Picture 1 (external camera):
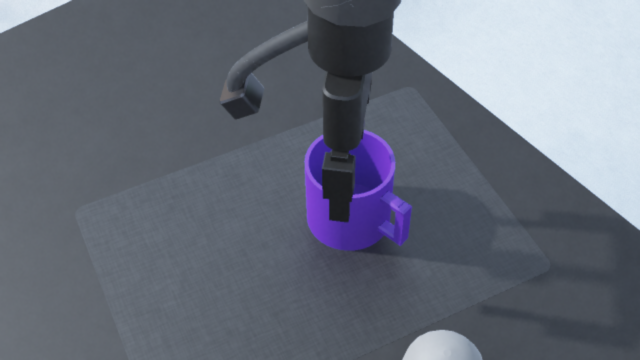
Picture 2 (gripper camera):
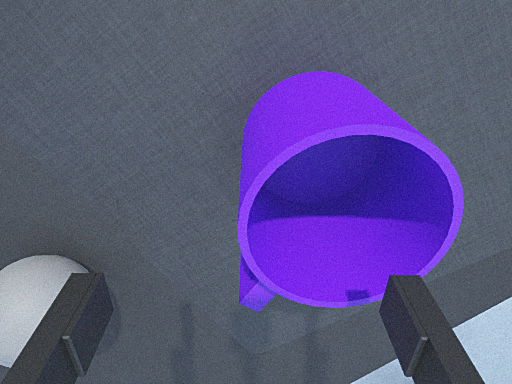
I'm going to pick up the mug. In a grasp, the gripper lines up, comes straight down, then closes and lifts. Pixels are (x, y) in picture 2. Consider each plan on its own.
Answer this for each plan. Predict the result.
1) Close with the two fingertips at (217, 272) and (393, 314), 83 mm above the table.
It slips out as the fingers close.
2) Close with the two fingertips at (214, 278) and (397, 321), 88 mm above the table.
The fingers miss it, and close on air.
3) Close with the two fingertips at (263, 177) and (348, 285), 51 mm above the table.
A finger hits the mug on the way in.
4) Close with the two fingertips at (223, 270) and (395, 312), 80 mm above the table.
It slips out as the fingers close.
